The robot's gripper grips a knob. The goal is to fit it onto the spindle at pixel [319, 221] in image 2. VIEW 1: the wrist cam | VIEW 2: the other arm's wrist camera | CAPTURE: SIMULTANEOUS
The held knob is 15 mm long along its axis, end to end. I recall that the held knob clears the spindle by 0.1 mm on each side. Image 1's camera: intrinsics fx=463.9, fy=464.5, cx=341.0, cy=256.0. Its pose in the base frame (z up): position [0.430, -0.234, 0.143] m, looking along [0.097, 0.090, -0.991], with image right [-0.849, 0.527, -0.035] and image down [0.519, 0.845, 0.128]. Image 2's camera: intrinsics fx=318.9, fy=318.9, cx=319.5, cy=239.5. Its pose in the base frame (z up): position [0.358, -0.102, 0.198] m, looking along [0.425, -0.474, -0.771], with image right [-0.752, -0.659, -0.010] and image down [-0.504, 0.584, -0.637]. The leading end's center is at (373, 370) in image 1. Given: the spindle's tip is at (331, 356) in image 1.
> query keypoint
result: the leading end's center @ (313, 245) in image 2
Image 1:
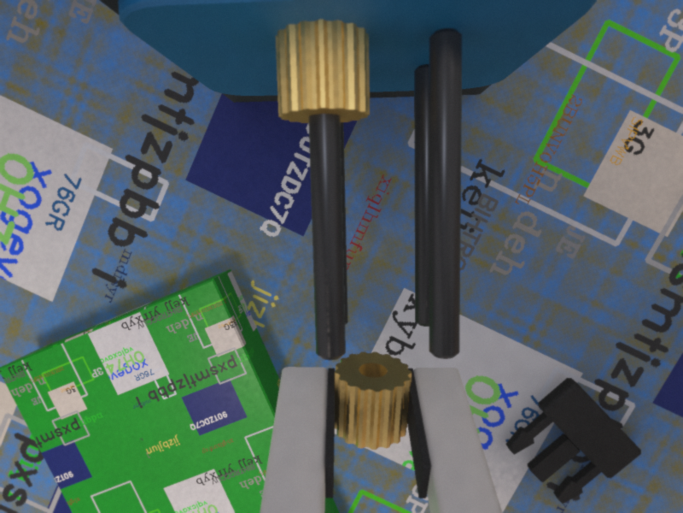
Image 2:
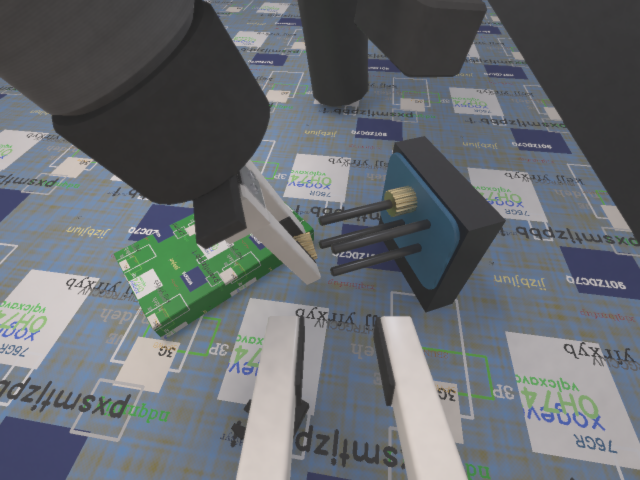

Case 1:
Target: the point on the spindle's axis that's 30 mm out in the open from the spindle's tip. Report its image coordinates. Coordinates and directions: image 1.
(334, 484)
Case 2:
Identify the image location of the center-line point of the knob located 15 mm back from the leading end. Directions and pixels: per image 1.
(370, 423)
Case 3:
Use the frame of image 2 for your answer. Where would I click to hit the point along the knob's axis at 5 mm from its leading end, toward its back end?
(306, 247)
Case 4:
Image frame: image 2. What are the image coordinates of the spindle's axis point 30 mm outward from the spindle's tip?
(274, 232)
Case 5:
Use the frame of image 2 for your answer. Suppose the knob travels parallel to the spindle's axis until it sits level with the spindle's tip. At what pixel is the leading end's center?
(323, 242)
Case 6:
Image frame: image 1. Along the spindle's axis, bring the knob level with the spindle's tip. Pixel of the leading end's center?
(372, 341)
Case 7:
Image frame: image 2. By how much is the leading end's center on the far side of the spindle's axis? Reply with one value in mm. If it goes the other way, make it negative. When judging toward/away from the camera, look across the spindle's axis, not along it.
2.2
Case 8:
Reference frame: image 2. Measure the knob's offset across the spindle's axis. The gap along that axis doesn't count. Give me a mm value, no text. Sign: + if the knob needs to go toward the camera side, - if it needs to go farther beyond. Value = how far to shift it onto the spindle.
2.2
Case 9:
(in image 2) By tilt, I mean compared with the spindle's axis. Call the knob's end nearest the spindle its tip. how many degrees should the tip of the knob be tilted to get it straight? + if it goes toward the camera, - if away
-9.4°
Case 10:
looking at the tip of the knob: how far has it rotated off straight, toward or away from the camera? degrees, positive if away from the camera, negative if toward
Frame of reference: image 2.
-9.4°
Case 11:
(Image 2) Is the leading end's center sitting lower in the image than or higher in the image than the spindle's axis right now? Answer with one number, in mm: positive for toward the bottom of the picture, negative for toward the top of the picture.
14.0
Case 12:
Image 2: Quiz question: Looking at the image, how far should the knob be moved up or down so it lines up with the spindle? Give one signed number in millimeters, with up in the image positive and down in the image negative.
+14.0 mm
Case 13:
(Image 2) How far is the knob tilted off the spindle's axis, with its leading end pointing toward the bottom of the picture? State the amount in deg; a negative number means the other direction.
-3.2
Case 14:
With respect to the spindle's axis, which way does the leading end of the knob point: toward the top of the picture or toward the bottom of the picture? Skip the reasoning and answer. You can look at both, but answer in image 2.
up
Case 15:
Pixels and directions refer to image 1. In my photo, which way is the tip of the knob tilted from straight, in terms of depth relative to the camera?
Toward the camera
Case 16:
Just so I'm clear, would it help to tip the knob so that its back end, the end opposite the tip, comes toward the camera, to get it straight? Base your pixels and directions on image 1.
Yes
